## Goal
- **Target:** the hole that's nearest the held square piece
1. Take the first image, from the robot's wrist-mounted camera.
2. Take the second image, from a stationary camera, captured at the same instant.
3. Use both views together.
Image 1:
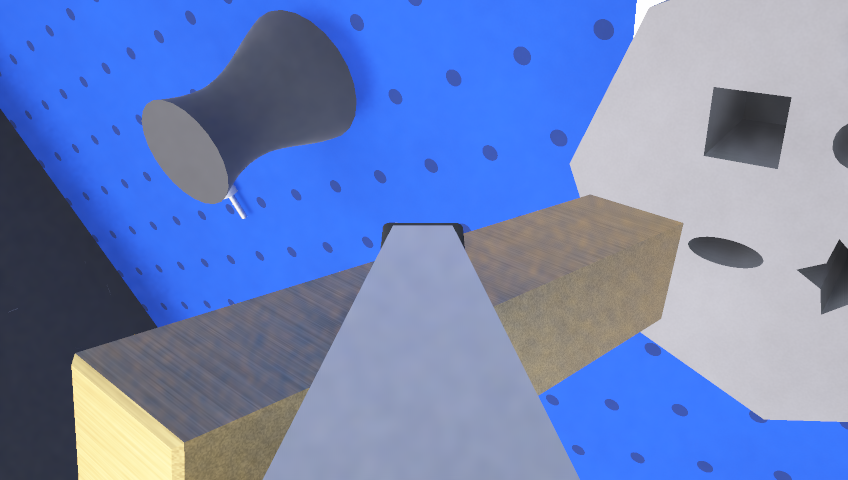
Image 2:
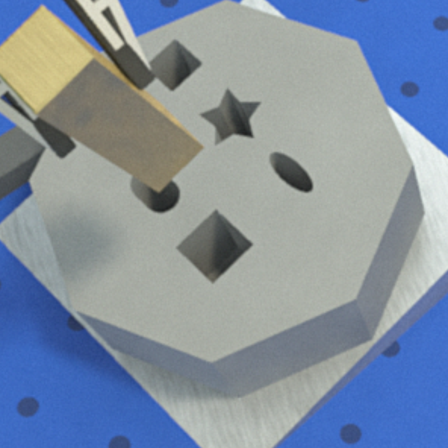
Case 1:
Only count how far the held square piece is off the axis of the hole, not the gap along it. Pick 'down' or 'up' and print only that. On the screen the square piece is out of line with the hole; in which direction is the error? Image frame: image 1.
down

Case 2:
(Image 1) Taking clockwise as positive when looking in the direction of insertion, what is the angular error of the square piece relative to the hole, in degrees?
2°

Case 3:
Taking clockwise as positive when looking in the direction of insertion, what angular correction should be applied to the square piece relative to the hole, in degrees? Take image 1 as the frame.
-2°

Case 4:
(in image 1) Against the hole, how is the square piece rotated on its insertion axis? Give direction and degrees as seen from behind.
Clockwise 2°

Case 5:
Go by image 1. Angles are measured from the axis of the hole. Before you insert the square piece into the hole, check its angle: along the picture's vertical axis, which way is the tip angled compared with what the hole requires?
Down

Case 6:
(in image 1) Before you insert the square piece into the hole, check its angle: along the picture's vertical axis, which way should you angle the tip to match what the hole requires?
Up

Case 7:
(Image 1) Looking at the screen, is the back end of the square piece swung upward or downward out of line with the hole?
upward

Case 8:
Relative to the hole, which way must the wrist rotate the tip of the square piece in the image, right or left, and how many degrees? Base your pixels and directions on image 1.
Left, 6 degrees
